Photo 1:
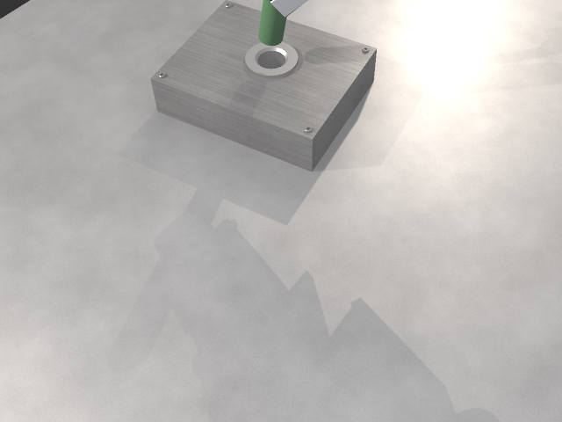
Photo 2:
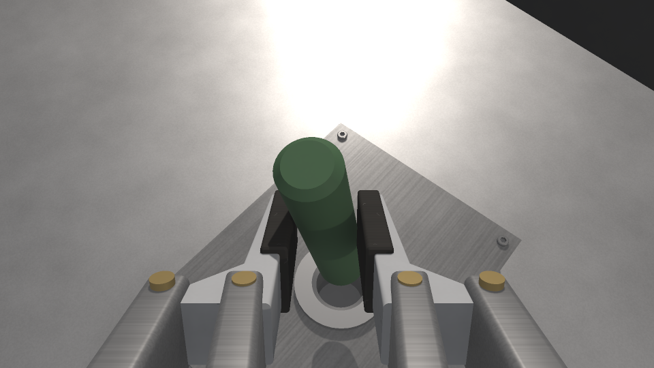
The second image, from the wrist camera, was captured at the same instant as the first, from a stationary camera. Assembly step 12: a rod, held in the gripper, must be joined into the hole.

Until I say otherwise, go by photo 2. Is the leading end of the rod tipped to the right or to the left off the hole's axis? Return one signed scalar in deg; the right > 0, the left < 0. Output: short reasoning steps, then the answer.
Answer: Leading end at [341, 264]
50 mm back along its center line: [322, 208]
If it were straight, that would be at [346, 184]
The difference has a component of 22.6 px to the left
At about 3.92 px/mm, that's 22.6 / 3.92 = 5.8 mm
Its top leans asin(5.8 / 50) = 7° that way, so its leading end points to the right
=> 7
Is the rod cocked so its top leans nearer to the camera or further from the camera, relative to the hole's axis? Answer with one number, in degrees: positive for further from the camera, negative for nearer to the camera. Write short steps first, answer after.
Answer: If it were straight, the rod would be seen about 24° from end-on
It's seen about 17° from end-on
Its top leans 24 - 17 = 7° nearer to the camera, so its leading end points further from the camera
=> -7
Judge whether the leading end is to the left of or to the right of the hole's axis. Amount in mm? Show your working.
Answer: Leading end at [341, 264], hole at [340, 282]
Gap along the axis ≈ 15.0 mm
Pushed straight in, it lands at [340, 281]
Its miss has a component of 0.1 px to the left
Scale that way ≈ 2.72 px/mm
Offset = 0.1 / 2.72 = 0.0 mm
=> 0.0 mm
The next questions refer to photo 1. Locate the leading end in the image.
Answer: [270, 39]
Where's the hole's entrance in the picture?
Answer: [271, 57]
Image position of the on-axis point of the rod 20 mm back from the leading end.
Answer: [274, 15]
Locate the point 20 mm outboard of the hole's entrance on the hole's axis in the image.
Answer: [270, 32]
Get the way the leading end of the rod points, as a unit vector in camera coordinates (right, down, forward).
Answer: [-0.13, 0.54, 0.83]
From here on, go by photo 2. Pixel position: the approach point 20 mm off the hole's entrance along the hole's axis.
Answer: [342, 259]
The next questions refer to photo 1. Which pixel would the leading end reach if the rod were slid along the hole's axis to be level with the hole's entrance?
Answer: [271, 57]
